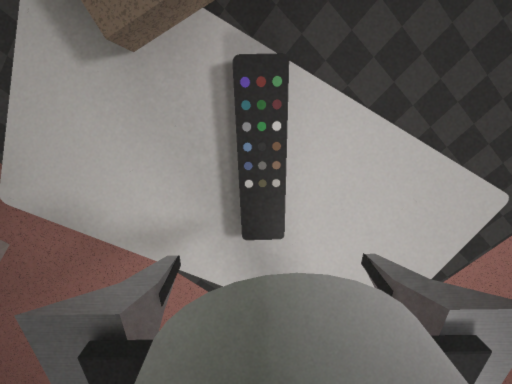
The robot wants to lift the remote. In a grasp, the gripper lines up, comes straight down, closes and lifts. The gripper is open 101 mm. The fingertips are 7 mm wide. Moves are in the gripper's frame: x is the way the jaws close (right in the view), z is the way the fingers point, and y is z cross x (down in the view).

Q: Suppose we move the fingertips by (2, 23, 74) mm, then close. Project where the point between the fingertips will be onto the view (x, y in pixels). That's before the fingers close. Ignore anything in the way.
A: (266, 228)

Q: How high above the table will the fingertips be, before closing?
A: 24 mm

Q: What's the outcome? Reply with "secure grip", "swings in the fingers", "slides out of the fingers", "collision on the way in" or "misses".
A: misses

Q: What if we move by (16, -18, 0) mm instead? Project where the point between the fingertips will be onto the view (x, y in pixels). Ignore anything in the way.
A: (302, 231)

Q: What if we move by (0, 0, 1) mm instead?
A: (271, 258)
